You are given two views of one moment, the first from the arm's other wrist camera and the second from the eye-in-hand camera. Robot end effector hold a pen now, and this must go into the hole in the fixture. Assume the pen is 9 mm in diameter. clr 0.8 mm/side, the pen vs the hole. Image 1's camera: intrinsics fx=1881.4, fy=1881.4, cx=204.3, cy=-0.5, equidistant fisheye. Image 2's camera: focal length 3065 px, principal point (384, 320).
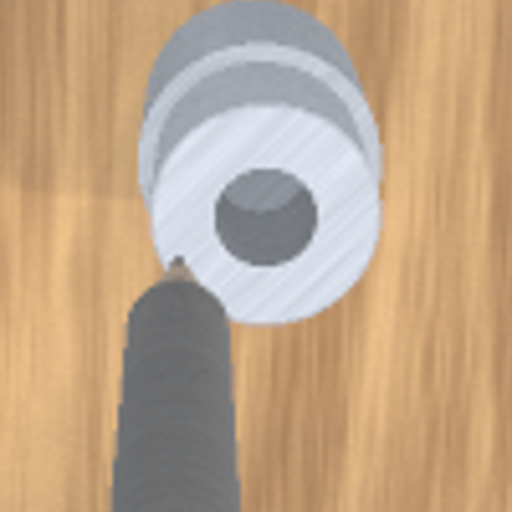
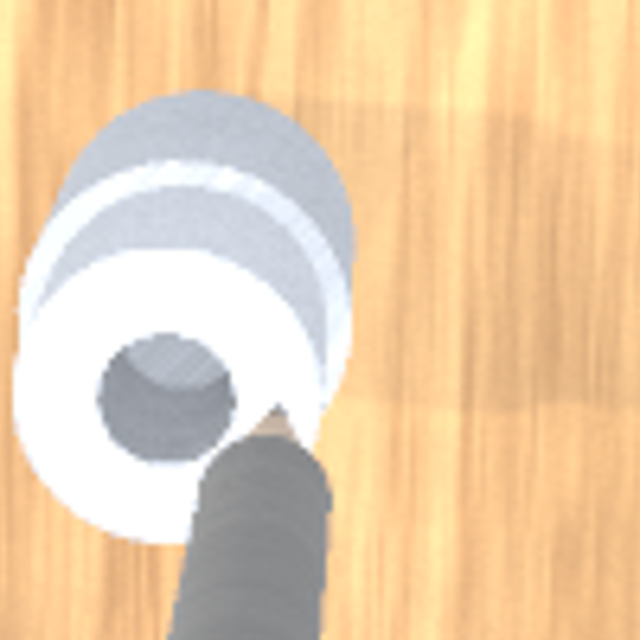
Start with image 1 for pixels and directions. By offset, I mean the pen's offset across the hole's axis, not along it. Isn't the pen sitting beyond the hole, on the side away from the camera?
Yes
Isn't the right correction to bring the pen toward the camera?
Yes
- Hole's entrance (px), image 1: (265, 217)
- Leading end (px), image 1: (178, 260)
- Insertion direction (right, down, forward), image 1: [0.00, -0.17, 0.99]
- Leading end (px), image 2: (277, 410)
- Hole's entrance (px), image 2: (166, 399)
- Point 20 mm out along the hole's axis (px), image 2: (147, 482)
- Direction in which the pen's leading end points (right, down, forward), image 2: [0.01, -0.27, 0.96]
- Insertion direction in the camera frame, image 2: [0.00, -0.27, 0.96]
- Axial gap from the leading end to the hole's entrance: 9 mm
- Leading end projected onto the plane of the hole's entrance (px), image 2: (281, 376)
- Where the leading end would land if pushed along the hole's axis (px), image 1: (179, 235)
